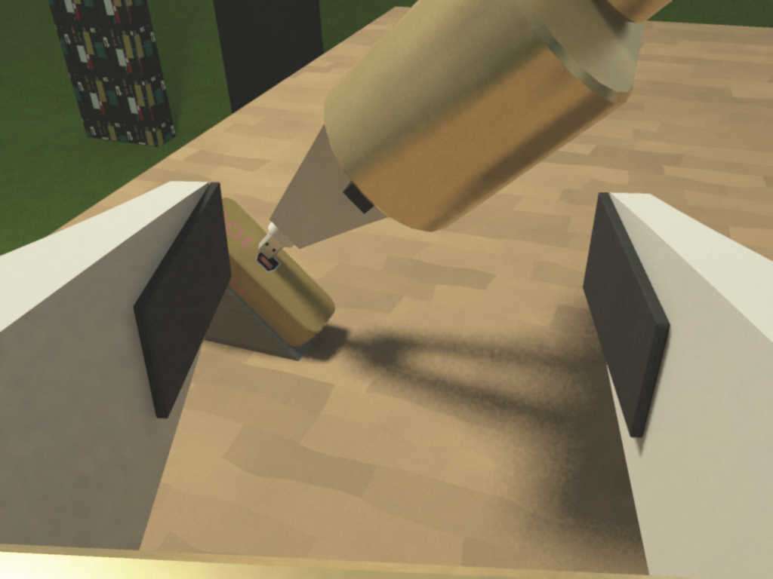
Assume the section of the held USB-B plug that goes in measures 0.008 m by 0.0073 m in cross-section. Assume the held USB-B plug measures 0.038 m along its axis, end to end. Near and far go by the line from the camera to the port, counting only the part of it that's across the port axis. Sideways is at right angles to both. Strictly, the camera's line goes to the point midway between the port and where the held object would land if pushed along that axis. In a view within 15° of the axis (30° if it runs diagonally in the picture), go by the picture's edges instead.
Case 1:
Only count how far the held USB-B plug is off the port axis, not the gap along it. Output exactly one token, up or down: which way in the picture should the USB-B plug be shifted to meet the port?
down

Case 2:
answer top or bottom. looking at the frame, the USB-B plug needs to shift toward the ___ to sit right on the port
bottom

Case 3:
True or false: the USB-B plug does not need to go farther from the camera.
True

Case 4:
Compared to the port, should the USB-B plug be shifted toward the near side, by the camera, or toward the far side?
Toward the near side, 3 mm.
